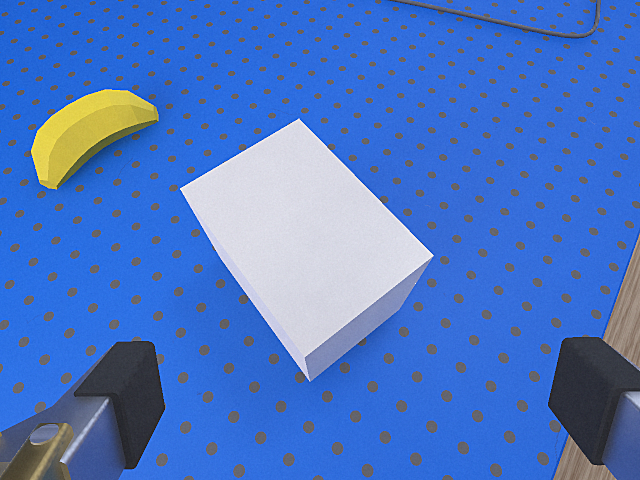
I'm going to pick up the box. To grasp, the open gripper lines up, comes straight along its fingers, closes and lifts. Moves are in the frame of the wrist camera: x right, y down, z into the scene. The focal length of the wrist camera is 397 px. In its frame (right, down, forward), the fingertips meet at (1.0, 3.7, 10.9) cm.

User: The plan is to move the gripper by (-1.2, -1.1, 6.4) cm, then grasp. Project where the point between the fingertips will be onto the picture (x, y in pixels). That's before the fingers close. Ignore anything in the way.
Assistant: (316, 300)

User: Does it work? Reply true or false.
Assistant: false
